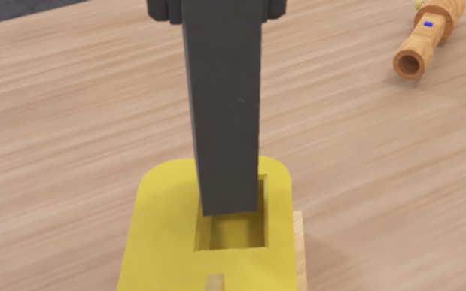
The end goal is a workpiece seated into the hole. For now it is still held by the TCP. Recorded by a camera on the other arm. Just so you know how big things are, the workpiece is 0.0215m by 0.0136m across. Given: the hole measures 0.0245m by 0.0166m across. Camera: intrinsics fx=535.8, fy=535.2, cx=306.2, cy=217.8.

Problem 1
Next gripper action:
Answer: Swing the workpiece's top 6° left, pivoting on its lower end. Turn it 10° clockwise, as seen from its top. Shift the workpiece 4 mm to the near side. Then push it straight in.
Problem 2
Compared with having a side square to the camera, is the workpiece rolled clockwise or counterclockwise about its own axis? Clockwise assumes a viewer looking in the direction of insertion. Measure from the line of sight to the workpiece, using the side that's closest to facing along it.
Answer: Counterclockwise
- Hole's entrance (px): [232, 210]
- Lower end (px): [224, 183]
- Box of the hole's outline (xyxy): [197, 176, 264, 248]
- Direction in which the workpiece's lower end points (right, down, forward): [-0.08, 0.67, 0.74]
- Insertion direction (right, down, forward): [0.01, 0.67, 0.75]
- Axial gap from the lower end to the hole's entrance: 6 mm
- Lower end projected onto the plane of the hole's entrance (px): [227, 200]
